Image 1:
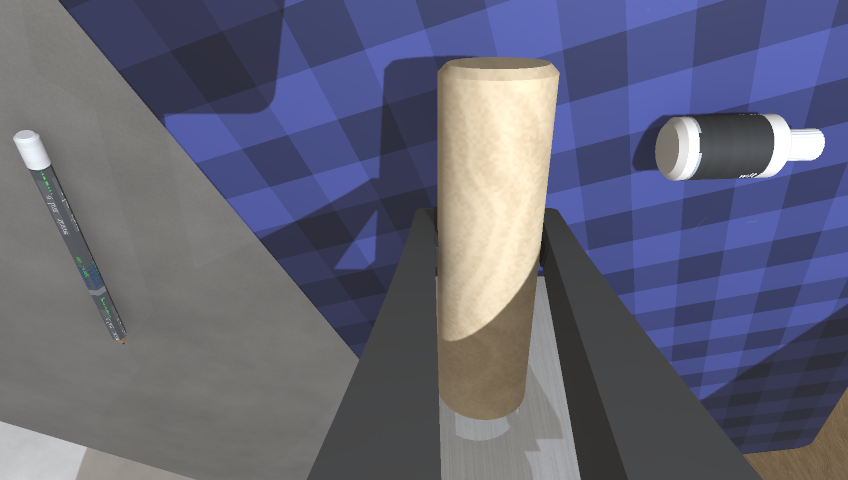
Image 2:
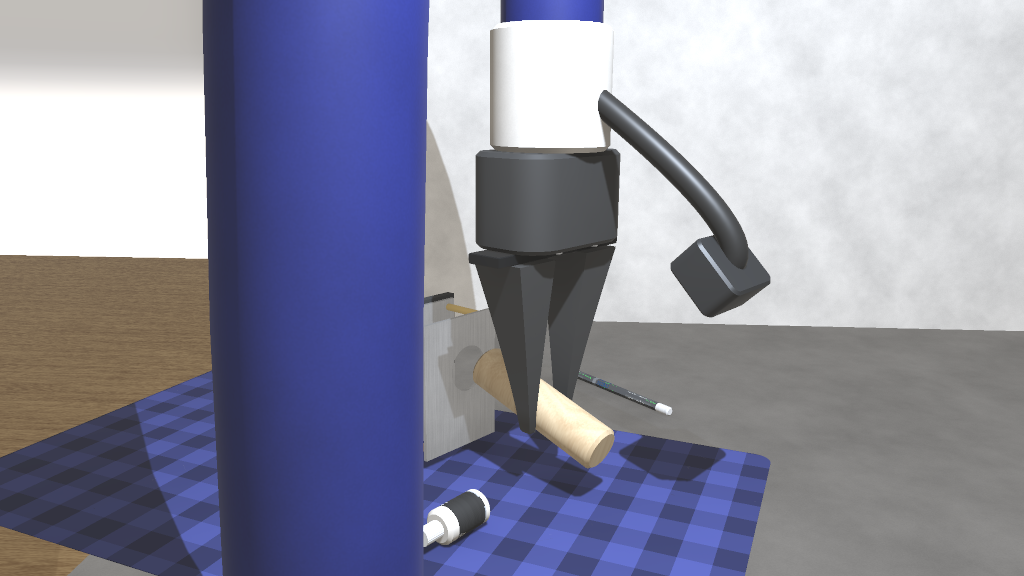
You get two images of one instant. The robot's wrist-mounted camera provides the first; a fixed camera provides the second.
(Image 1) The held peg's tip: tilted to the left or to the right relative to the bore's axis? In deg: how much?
5° right
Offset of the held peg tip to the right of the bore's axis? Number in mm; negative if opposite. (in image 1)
1.3
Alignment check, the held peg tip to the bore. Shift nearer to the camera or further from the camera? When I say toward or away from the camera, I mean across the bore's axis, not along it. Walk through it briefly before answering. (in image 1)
Image 1: tip at (480, 390), bore at (475, 395)
Image 2: tip at (485, 364), bore at (468, 368)
Let g be the gap along the axis, d the offset away from image 1's camera, and s the offset to the right in image 1
s ≈ 1.3 mm
In image 1 it looks 1.9 mm out along the axis: 0.45 g + 0.89 d - 0.01 s = 1.9
In image 2 it looks 10.2 mm out along the axis: 0.75 g + 0.14 d - 0.65 s = 10.2
Solving: g = 15.8 mm, d = -5.8 mm
Answer: Further
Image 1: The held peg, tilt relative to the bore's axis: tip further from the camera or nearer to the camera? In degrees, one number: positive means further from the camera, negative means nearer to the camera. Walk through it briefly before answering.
If it were straight, the held peg would be seen about 27° from end-on
It's seen about 46° from end-on
Its back end leans 46 - 27 = 19° further from the camera, so its tip points nearer to the camera
Answer: -19
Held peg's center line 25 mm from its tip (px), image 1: (483, 327)
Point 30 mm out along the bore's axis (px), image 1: (483, 350)
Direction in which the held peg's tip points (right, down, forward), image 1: [0.01, 0.89, 0.45]
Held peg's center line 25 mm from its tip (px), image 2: (513, 384)
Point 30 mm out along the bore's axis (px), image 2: (501, 378)
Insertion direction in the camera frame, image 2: [-0.75, -0.16, 0.65]
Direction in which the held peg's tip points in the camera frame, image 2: [-0.71, -0.46, 0.52]
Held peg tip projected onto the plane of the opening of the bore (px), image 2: (468, 359)
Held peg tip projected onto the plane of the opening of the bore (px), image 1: (476, 412)
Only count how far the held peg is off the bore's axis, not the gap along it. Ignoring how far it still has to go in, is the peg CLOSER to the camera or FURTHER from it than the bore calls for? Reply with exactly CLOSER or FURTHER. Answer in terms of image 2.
CLOSER
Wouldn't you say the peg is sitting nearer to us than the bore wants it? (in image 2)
Yes
